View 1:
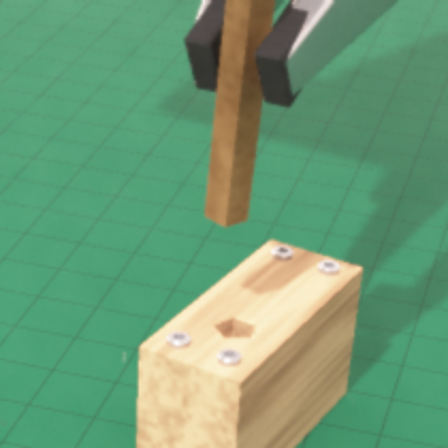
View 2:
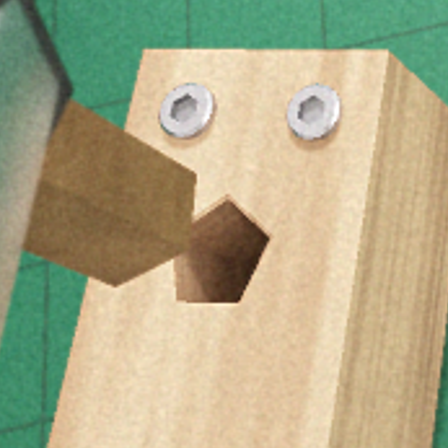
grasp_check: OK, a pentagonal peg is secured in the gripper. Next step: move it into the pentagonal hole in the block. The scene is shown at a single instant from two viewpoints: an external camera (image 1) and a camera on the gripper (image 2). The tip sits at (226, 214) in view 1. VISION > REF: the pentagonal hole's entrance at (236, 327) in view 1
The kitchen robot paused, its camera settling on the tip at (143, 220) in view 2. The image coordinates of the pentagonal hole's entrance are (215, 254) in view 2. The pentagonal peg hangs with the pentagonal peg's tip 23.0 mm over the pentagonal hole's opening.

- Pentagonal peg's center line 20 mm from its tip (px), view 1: (237, 119)
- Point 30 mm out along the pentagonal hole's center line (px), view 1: (247, 186)
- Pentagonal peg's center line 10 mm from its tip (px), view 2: (63, 180)
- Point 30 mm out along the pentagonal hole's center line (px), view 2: (33, 193)
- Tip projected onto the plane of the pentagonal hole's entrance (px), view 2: (264, 262)
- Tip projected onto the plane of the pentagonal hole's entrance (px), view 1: (218, 320)

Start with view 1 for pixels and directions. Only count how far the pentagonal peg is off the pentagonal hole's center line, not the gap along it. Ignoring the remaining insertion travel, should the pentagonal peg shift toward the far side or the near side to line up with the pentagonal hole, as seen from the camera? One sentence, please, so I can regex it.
It should shift toward the near side.

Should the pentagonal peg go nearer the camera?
Yes

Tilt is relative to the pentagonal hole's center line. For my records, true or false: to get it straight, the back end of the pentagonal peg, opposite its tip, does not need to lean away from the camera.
False

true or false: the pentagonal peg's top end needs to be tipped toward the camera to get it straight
false

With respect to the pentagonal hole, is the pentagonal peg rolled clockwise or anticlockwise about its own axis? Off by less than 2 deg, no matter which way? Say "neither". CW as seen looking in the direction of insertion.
Anticlockwise

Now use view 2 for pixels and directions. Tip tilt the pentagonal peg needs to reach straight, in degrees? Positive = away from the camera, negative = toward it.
+6.4°

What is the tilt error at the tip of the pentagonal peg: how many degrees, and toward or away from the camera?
6.4° toward the camera
